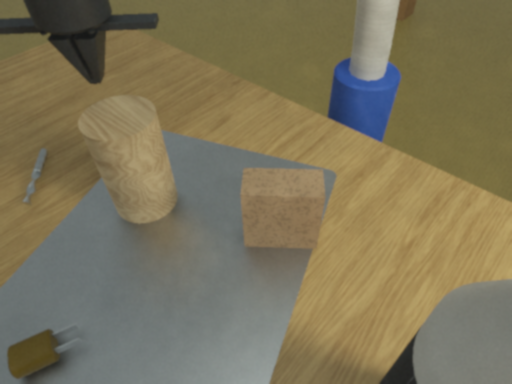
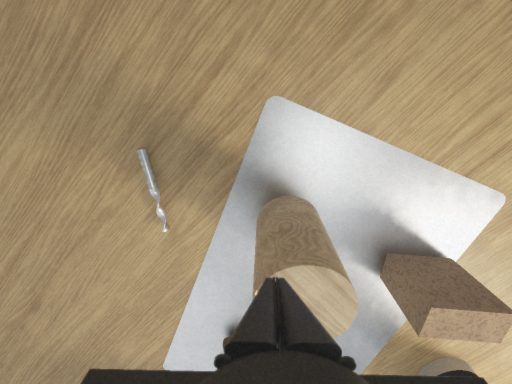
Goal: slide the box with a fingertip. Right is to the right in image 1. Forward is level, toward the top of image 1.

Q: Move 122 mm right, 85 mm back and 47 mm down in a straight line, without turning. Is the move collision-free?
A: No.
